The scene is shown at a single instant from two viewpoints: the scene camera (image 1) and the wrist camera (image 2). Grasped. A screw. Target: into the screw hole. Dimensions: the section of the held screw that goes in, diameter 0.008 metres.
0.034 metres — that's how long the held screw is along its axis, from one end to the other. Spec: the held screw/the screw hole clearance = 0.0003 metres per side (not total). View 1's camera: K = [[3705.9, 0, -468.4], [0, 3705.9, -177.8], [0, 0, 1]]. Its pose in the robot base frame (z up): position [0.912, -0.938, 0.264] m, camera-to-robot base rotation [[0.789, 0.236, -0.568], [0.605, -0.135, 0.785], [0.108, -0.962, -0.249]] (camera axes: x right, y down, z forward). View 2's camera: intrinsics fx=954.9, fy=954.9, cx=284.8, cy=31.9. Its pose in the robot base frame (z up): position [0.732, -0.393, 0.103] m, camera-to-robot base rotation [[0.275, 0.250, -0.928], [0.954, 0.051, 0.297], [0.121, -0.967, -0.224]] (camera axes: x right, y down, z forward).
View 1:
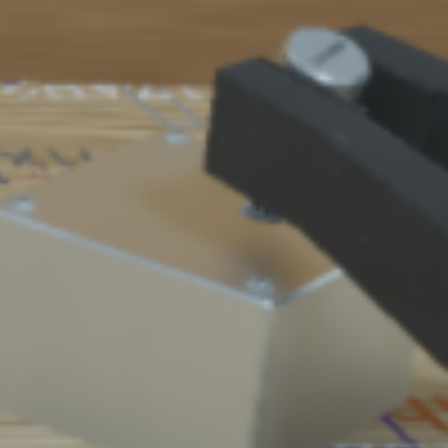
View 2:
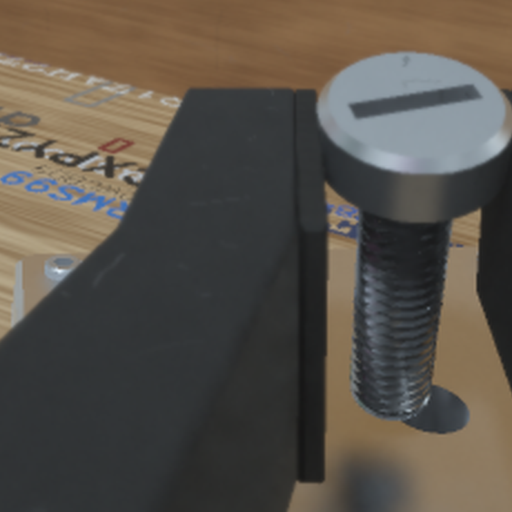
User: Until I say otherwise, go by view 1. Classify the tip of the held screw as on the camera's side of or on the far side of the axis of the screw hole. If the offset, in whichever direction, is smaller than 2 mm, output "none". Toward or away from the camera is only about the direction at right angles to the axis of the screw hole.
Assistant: Camera's side

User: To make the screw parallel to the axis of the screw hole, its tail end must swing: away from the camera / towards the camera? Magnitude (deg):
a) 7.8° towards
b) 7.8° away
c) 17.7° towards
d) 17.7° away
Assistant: d
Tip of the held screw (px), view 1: (265, 202)
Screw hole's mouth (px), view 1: (263, 214)
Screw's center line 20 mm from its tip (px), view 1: (302, 116)
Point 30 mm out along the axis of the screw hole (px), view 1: (290, 55)
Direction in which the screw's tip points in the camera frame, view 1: [-0.21, 0.81, 0.55]
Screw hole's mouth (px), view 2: (427, 406)
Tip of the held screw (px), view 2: (389, 387)
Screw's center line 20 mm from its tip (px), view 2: (403, 235)
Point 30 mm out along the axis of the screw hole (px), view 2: (477, 128)
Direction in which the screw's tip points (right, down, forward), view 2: [0.00, 0.84, 0.54]
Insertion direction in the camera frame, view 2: [-0.12, 0.97, 0.22]
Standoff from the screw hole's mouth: 4.4 mm
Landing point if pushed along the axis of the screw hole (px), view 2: (383, 427)
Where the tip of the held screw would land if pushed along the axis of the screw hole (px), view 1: (261, 226)
